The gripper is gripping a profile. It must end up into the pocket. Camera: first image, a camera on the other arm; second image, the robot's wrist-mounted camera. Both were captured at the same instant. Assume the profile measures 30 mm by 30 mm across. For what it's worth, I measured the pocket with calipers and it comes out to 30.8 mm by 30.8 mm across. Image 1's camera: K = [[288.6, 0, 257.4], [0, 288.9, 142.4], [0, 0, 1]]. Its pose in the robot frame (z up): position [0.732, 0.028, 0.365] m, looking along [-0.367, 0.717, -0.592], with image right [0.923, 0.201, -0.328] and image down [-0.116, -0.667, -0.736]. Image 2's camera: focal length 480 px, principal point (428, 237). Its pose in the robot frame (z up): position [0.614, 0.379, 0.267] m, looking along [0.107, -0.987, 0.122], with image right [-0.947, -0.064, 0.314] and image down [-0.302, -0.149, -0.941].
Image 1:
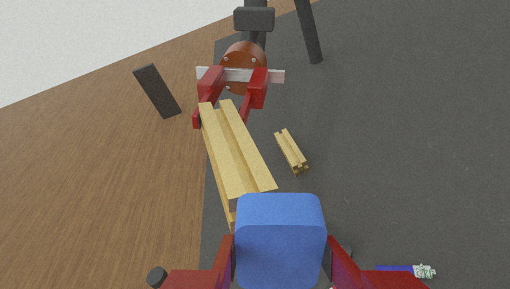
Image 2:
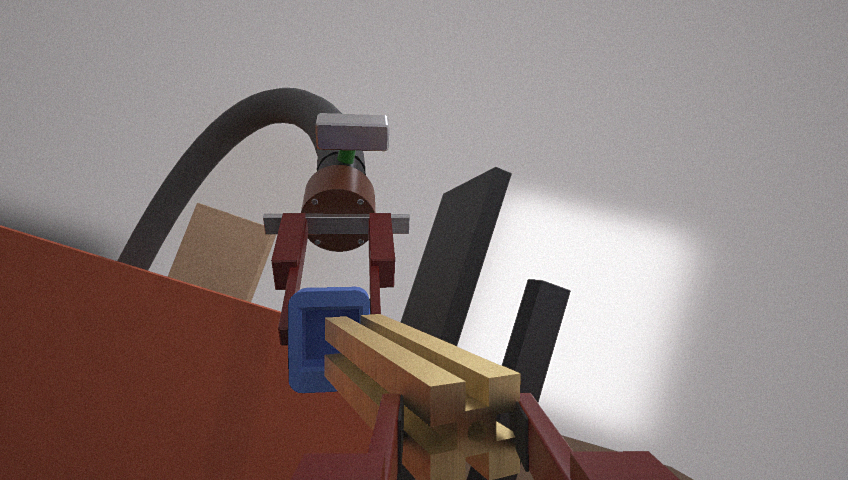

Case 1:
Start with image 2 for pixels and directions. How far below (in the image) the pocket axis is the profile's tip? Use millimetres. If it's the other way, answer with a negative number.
1.1
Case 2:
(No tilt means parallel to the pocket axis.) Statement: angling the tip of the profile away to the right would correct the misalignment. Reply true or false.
true
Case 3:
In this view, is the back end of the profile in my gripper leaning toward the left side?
No
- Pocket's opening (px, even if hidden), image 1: (275, 225)
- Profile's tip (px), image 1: (254, 211)
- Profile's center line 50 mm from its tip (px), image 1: (234, 162)
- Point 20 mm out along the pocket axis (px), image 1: (273, 199)
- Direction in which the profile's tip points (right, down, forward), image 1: [0.30, 0.54, -0.79]
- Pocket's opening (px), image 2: (330, 338)
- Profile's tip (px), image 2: (353, 344)
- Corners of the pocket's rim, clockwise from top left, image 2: (301, 311), (359, 309), (359, 365), (301, 368)
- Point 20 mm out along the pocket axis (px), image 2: (328, 346)
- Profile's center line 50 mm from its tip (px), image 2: (386, 367)
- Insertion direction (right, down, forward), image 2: [-0.14, 0.01, 0.99]
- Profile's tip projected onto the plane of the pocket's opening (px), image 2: (353, 340)
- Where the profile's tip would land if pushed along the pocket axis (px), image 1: (253, 226)
